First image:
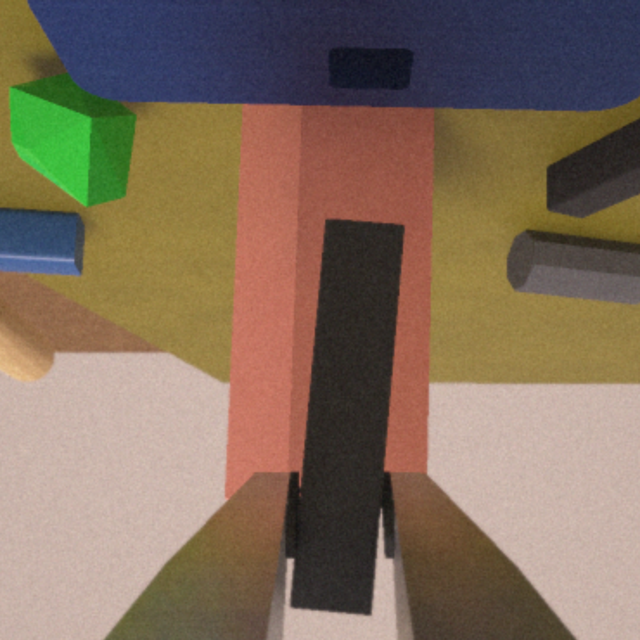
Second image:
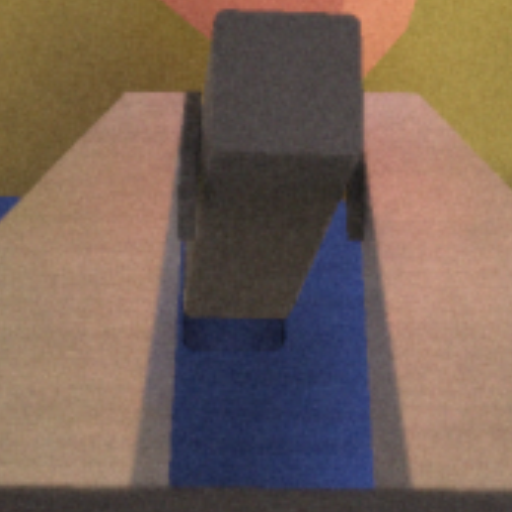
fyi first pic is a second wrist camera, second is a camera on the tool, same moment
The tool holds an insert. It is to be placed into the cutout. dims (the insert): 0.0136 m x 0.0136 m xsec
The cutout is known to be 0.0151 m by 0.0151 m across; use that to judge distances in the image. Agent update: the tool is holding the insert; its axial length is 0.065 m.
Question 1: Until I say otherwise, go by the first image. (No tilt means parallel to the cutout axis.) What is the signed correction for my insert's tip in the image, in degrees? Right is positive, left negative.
-3°
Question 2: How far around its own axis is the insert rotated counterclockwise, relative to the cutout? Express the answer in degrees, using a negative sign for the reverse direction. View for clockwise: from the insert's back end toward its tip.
0
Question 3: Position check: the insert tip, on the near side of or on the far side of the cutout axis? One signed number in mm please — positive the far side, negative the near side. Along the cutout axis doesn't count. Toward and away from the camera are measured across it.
-1.7
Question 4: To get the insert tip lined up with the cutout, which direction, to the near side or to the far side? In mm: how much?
Far side, 1.7 mm
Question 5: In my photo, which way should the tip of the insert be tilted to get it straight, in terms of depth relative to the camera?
Away from the camera
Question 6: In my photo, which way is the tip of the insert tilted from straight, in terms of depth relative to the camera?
Toward the camera
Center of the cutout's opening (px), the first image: (370, 69)
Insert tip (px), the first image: (364, 232)
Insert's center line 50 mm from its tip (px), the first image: (339, 516)
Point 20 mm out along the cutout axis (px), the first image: (367, 174)
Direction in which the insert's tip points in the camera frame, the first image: [0.09, -0.99, 0.08]
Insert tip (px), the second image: (237, 264)
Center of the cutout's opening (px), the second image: (233, 299)
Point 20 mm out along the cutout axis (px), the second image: (235, 270)
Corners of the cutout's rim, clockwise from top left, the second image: (183, 247), (284, 248), (285, 351), (181, 350)
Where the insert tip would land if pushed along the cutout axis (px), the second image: (235, 310)
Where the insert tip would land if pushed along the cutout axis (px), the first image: (369, 64)
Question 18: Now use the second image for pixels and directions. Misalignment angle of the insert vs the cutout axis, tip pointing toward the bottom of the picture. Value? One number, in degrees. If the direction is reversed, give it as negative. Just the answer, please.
2
